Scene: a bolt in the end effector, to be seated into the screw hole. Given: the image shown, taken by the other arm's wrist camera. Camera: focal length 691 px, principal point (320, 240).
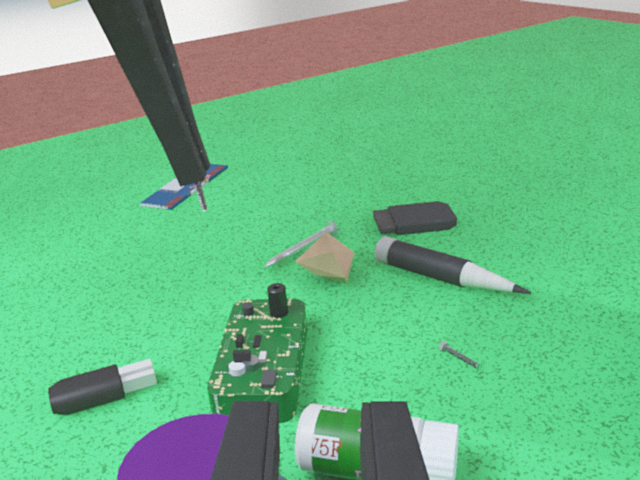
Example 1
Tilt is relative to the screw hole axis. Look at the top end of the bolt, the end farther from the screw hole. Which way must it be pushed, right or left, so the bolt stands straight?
Right
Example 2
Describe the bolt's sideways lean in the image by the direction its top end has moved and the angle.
Left, 5°
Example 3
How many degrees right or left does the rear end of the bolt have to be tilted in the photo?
5° right.
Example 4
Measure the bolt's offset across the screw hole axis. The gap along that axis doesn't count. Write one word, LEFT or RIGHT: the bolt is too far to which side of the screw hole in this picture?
LEFT
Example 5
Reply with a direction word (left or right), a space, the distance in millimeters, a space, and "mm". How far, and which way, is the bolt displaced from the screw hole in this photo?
left 29.0 mm
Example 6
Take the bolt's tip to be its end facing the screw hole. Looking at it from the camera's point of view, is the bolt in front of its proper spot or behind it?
behind
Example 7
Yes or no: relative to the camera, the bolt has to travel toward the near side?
Yes
